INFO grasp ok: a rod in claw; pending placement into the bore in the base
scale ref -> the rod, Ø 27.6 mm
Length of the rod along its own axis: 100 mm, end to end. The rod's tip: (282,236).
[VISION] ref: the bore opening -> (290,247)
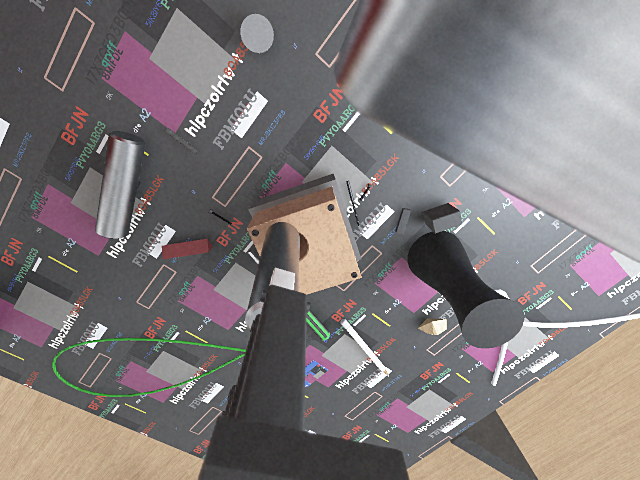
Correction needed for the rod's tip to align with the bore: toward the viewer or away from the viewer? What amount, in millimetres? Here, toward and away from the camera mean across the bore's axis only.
away, 9 mm
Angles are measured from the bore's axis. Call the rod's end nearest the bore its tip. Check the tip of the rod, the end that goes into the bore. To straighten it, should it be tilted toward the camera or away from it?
Away from it
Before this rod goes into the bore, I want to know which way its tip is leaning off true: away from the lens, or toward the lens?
Toward the lens
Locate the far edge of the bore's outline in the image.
(287,261)
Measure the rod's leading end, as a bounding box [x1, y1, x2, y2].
[268, 223, 296, 248]
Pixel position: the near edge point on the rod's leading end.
(284,223)
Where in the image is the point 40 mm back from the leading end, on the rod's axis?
(279,261)
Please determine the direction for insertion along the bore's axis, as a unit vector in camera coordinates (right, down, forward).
[-0.04, -0.39, 0.92]
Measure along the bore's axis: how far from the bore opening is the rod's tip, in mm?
2 mm
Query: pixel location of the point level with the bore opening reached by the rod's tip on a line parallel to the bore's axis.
(282,235)
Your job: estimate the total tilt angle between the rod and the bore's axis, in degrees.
4°
